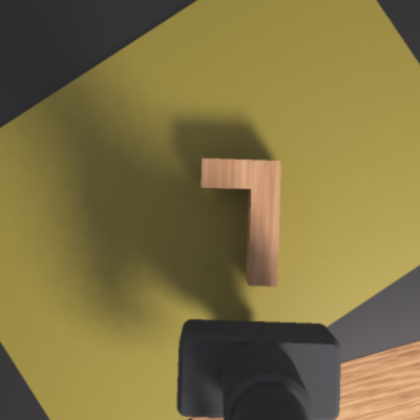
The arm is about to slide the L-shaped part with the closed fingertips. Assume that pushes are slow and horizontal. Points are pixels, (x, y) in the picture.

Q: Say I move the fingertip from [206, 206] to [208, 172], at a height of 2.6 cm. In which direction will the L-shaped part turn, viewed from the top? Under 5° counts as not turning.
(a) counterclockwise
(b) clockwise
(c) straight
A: b
